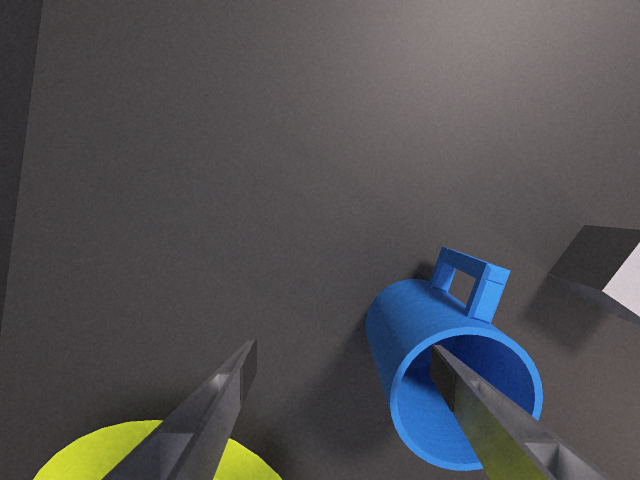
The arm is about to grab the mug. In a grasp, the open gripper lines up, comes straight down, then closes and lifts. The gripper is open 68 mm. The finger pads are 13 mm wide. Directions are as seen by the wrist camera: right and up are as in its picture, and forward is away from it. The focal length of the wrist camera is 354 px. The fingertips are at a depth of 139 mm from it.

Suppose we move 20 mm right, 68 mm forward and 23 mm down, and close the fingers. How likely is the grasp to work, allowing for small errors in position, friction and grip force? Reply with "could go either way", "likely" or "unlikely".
likely

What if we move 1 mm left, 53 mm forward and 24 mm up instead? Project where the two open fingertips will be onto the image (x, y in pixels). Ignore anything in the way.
(273, 279) and (398, 282)

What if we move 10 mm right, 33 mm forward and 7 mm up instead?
(289, 319) and (430, 322)

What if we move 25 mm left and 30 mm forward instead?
(214, 335) and (357, 339)

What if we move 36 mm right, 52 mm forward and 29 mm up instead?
(340, 271) and (467, 274)

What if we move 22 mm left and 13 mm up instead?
(201, 322) and (374, 326)

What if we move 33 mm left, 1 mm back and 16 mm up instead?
(170, 316) and (345, 320)

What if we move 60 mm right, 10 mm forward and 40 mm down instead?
(403, 443) and (565, 447)

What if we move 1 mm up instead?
(257, 353) and (430, 357)
